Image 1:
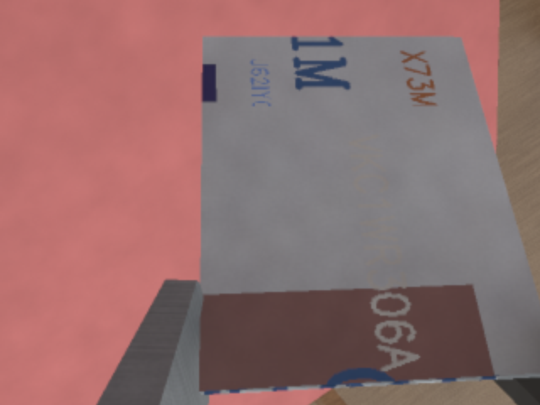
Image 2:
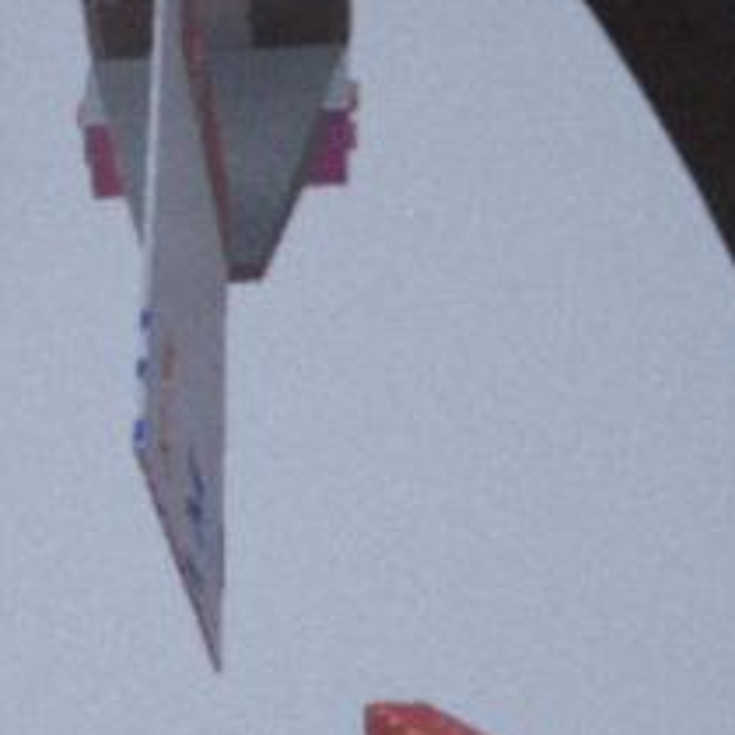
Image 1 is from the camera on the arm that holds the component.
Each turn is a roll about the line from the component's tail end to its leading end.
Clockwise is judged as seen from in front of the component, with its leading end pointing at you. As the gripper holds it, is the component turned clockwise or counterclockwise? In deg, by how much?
counterclockwise, 4.6°
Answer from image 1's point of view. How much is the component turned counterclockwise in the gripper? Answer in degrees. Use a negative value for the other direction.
-4.6
